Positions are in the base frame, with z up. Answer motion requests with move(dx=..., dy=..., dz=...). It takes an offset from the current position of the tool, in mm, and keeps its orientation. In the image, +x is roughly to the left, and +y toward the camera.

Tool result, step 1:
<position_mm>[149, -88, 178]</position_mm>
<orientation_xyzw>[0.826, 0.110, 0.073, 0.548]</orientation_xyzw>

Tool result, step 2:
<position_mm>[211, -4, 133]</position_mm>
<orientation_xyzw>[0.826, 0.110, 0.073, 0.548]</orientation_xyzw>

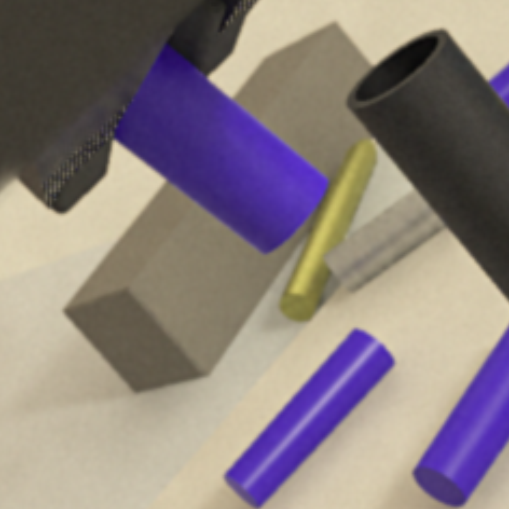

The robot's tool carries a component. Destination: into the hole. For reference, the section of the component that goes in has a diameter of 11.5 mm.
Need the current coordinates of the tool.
[211, -4, 133]

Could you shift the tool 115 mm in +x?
move(dx=115, dy=0, dz=0)

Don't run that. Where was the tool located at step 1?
[149, -88, 178]

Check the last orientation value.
[0.826, 0.110, 0.073, 0.548]

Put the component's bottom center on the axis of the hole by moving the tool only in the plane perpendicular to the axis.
move(dx=-23, dy=-21, dz=0)
